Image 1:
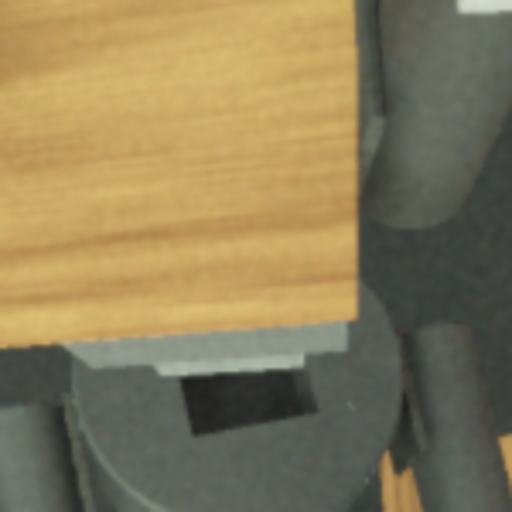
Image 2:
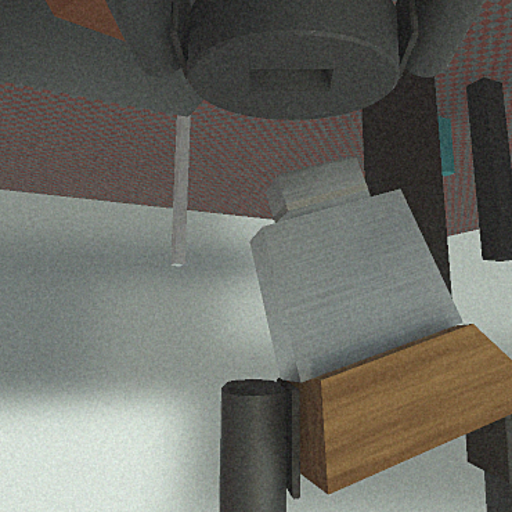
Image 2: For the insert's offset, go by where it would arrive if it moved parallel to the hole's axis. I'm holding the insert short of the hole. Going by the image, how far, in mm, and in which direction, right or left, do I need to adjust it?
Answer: 4.5 mm, left

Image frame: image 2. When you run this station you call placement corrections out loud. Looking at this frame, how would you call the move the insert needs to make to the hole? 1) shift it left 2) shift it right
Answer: 1

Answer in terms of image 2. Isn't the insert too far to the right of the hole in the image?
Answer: Yes

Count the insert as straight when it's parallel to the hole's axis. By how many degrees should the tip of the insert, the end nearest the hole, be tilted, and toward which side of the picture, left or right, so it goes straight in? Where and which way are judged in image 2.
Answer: 18° to the right

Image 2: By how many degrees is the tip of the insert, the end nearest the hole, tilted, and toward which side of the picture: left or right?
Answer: 18° to the left

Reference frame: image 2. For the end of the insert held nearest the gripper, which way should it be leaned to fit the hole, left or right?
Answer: left
